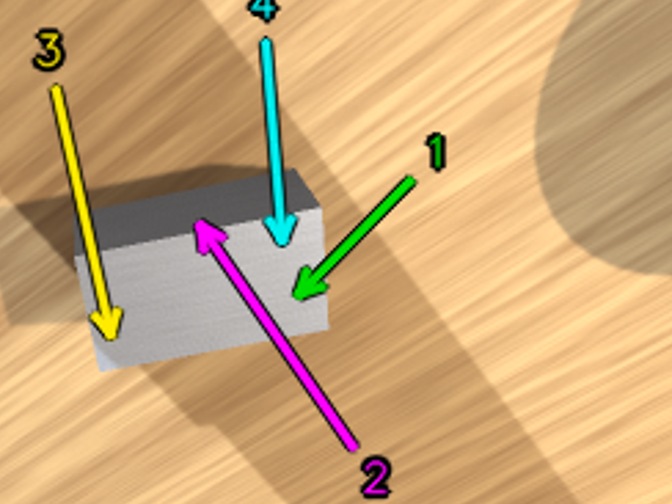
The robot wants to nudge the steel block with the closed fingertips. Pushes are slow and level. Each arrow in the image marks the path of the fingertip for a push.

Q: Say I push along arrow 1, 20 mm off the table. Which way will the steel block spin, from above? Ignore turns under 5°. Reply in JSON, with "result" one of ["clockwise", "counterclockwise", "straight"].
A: {"result": "clockwise"}
